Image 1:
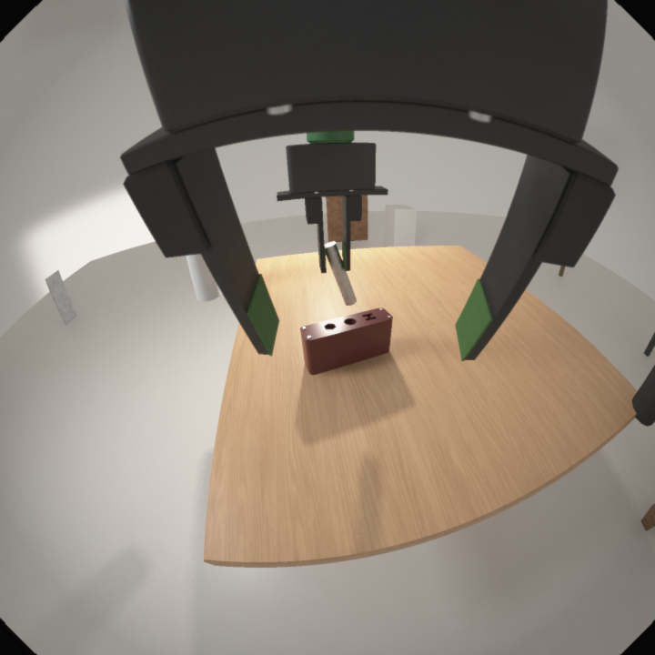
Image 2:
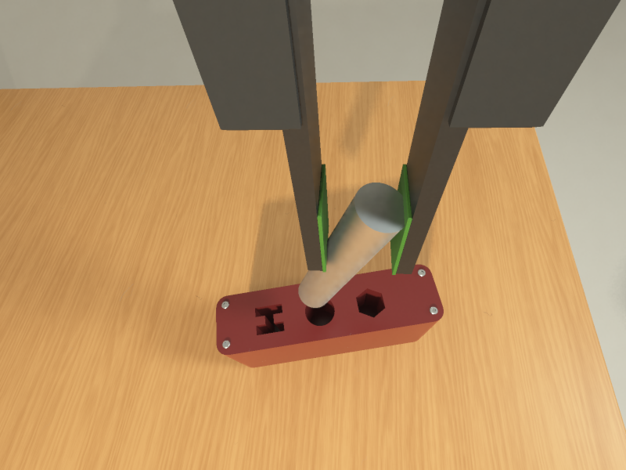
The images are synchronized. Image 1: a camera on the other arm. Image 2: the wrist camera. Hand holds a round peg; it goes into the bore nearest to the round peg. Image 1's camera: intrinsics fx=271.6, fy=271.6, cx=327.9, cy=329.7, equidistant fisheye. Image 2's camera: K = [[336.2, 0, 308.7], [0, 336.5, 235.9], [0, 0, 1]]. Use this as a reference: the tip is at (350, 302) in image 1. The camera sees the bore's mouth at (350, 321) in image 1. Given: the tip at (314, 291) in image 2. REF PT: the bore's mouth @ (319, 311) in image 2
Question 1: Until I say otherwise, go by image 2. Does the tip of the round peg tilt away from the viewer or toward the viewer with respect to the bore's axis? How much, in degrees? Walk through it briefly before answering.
Tip at (314, 291)
50 mm back along its center line: (348, 249)
If it were straight, that would be at (303, 244)
The difference has a component of 12.3 px toward the viewer
At about 2.71 px/mm, that's 12.3 / 2.71 = 4.5 mm
Its top leans asin(4.5 / 50) = 5° that way, so its tip points away from the viewer
=> away, 5°
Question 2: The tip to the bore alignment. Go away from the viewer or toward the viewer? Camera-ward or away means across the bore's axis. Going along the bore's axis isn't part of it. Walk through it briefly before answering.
Image 2: tip at (314, 291), bore at (319, 311)
Image 1: tip at (350, 302), bore at (350, 321)
Let g be the gap along the axis, d the offset away from image 2's camera, and s the offset to the right in image 2
s ≈ -0.5 mm
In image 2 it looks 9.1 mm out along the axis: 0.27 g + 0.96 d = 9.1
In image 1 it looks 23.9 mm out along the axis: 0.84 g - 0.48 d - 0.26 s = 23.9
Solving: g = 29.0 mm, d = 1.3 mm
=> toward
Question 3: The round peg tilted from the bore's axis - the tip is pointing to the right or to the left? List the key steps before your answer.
Tip at (314, 291)
50 mm back along its center line: (348, 249)
If it were straight, that would be at (303, 244)
The difference has a component of 42.3 px to the right
At about 2.99 px/mm, that's 42.3 / 2.99 = 14.1 mm
Its top leans asin(14.1 / 50) = 16° that way, so its tip points to the left
=> left
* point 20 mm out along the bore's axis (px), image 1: (350, 308)
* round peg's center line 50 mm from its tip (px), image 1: (337, 266)
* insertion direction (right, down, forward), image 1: [0.05, 0.82, 0.57]
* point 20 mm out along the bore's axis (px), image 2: (317, 300)
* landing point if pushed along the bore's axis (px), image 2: (318, 308)
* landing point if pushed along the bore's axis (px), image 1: (351, 322)
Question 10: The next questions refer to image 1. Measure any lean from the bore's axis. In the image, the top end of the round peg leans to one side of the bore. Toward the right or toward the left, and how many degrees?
Toward the left, 17°
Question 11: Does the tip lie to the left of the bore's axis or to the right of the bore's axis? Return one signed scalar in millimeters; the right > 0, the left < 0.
1.1
